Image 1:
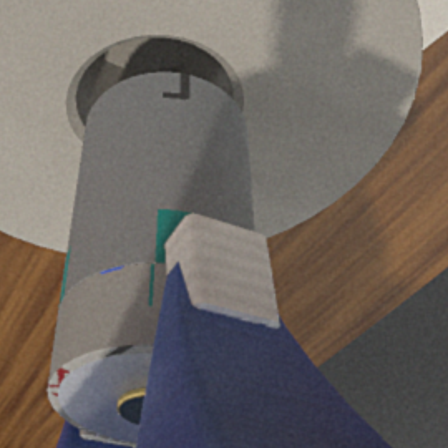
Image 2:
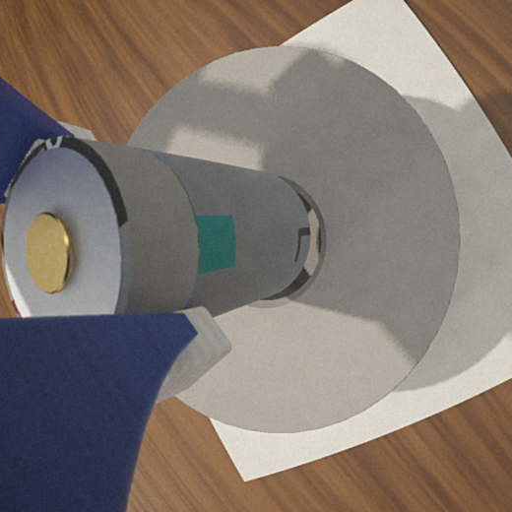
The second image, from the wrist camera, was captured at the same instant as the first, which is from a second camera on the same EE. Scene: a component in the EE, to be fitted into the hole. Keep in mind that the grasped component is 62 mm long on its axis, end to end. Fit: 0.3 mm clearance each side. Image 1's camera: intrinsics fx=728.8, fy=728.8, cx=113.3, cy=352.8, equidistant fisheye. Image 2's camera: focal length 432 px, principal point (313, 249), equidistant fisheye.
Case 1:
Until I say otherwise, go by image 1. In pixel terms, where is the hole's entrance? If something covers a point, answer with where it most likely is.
(155, 107)
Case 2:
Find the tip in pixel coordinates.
(166, 135)
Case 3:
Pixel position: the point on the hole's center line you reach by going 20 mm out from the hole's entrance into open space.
(159, 173)
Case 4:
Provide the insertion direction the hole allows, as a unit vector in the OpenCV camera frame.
[-0.01, -0.86, 0.51]
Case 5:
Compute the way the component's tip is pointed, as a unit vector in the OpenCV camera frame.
[0.07, -0.85, 0.52]
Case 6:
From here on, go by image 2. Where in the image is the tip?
(251, 234)
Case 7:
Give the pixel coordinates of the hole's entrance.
(261, 241)
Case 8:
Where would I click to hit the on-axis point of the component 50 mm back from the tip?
(105, 247)
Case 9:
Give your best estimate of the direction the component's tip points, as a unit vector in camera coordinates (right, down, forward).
[0.34, -0.07, 0.94]
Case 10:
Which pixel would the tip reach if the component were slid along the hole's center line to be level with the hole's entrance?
(265, 235)
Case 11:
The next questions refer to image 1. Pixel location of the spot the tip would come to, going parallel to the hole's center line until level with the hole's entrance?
(164, 108)
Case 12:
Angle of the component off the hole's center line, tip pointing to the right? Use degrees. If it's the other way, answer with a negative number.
4
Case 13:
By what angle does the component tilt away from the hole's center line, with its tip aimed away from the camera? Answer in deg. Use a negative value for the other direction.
1
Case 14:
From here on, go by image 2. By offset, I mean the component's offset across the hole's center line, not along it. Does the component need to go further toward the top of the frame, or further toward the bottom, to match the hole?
Further toward the bottom
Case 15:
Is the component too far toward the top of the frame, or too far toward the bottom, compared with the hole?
Too far toward the top
